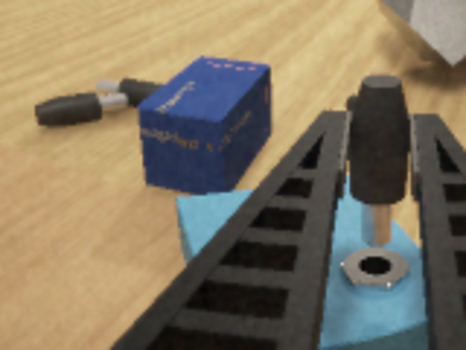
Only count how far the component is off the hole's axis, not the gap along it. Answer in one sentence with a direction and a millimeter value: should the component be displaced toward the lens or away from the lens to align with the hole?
It should be displaced 2.4 mm away from the lens.

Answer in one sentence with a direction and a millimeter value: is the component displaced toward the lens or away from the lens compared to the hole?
It is displaced 2.4 mm toward the lens.

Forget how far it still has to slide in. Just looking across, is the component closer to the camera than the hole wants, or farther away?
closer
